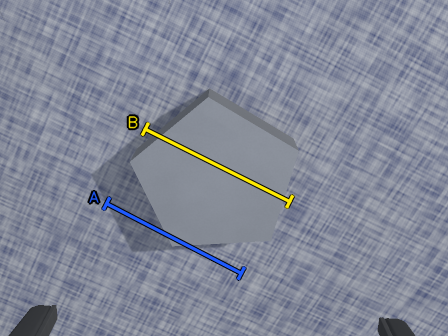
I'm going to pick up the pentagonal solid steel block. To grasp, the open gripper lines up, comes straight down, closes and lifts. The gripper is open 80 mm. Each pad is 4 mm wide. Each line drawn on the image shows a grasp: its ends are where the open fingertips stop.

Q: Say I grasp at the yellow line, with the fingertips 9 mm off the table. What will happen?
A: It's held firmly, and lifts cleanly.
